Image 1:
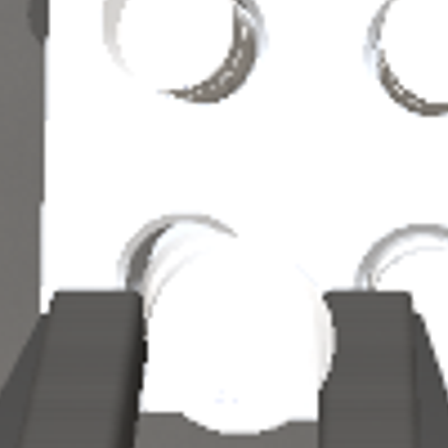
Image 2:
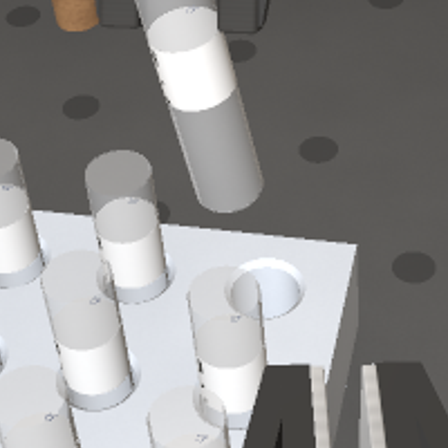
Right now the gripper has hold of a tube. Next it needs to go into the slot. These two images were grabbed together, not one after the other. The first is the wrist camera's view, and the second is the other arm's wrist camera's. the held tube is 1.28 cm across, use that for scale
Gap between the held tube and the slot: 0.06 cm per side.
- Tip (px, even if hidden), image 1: [206, 295]
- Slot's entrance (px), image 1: [186, 284]
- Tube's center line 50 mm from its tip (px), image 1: [240, 339]
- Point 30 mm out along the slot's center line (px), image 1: [155, 306]
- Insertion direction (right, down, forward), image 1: [0.00, -0.11, 0.99]
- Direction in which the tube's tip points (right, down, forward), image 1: [-0.13, -0.10, 0.99]
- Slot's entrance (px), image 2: [264, 288]
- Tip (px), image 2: [230, 191]
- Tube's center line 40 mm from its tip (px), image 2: [181, 22]
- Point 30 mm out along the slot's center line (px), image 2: [255, 180]
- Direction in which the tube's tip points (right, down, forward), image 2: [0.20, 0.73, 0.66]
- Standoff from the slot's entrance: 2.75 cm
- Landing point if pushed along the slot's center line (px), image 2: [241, 289]
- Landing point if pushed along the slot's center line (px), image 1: [227, 277]
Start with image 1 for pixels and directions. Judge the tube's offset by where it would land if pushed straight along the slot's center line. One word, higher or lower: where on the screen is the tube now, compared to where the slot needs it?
higher
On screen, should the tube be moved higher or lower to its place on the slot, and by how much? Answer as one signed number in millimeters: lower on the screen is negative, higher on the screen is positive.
-0.8 mm
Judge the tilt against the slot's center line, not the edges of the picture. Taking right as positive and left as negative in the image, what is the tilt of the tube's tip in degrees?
-8°
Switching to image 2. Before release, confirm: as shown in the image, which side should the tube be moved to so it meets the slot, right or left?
Right
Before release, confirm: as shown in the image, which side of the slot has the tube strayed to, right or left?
Left
